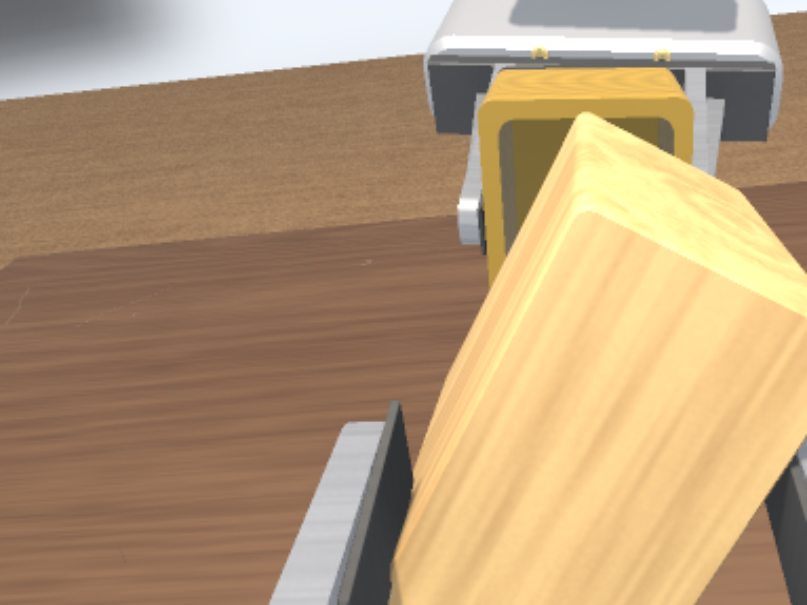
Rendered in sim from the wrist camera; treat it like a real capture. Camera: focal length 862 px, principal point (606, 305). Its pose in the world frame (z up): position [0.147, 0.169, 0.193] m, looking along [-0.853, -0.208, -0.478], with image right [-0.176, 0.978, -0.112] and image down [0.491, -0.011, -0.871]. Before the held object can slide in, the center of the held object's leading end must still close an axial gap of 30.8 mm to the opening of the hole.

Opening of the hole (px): (588, 259)
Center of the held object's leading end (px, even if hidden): (589, 294)
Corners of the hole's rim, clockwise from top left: (496, 119), (674, 116), (668, 381), (513, 384)
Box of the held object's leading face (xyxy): [444, 111, 744, 453]
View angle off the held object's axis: 19 degrees
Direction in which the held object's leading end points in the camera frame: [-0.03, -0.34, 0.94]
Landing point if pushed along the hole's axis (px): (587, 235)
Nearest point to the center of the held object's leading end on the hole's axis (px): (591, 322)
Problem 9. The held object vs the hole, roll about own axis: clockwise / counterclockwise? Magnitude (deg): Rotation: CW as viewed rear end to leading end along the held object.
28 degrees clockwise
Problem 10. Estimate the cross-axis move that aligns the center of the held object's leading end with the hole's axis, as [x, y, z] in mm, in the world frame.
[0.5, -0.3, -5.3]
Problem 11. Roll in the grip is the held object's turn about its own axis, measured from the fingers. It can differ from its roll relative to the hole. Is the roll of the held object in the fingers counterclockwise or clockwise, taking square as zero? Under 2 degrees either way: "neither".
Clockwise
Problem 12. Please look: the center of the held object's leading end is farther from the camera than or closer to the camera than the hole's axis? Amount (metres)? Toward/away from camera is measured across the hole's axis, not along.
0.0053 m closer
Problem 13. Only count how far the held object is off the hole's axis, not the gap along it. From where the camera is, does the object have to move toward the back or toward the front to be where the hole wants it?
back
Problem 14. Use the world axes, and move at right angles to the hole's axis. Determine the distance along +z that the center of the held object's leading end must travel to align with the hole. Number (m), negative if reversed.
-0.0053
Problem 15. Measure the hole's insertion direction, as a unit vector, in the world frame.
[-0.97, -0.22, -0.08]
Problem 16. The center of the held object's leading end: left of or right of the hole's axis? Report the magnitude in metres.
0.0001 m left
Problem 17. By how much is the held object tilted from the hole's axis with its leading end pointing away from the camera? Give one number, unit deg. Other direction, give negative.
4
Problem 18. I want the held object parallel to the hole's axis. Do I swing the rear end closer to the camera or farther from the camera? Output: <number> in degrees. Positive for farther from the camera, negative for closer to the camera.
4
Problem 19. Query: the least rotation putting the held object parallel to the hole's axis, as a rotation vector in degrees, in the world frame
[-1, 4, 0]
